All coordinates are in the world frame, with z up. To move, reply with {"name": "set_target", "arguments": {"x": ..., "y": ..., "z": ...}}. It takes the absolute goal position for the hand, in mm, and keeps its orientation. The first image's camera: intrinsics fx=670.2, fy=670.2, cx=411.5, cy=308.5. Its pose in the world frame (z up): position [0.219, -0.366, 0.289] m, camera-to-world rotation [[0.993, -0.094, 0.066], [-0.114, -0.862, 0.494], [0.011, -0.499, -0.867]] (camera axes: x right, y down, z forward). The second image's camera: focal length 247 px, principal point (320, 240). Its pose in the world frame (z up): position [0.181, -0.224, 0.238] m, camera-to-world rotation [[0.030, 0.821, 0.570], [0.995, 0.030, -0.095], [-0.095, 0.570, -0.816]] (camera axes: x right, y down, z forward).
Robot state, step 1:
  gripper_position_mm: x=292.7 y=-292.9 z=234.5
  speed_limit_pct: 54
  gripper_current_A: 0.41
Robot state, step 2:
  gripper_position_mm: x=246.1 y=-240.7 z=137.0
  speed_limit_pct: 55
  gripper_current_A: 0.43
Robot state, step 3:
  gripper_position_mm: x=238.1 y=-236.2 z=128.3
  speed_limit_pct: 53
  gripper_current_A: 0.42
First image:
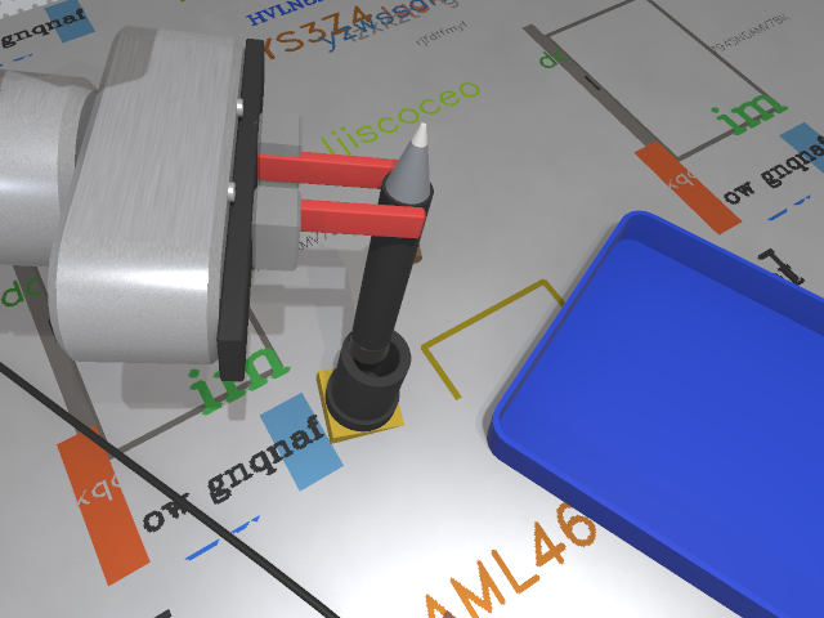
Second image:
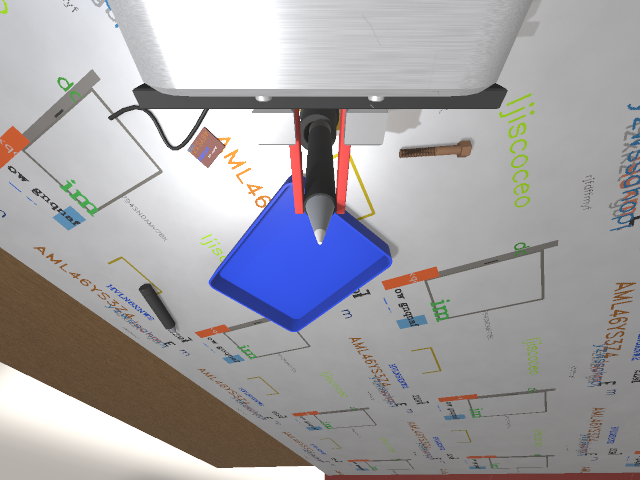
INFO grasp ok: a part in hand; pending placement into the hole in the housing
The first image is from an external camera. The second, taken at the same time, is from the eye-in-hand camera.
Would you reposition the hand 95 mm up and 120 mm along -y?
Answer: {"name": "set_target", "arguments": {"x": 238.1, "y": -356.2, "z": 223.3}}
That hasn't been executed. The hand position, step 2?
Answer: x=246.1 y=-240.7 z=137.0
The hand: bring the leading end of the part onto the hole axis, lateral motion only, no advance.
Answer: {"name": "set_target", "arguments": {"x": 241.4, "y": -238.7, "z": 127.7}}
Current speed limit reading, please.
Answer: 53%
